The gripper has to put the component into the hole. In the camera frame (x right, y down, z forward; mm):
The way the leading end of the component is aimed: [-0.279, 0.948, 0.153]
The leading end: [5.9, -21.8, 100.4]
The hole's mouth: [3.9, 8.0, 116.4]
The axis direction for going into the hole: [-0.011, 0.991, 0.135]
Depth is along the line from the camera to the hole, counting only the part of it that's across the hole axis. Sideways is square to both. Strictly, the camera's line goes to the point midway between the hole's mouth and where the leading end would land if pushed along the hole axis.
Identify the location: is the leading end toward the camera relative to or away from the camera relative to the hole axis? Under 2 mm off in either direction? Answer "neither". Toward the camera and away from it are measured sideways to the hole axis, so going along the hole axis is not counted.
Toward

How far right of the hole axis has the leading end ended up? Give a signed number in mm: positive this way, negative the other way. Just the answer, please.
2

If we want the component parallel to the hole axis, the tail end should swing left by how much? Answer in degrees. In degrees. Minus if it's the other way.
16

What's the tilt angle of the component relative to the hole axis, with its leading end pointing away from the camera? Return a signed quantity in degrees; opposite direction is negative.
1
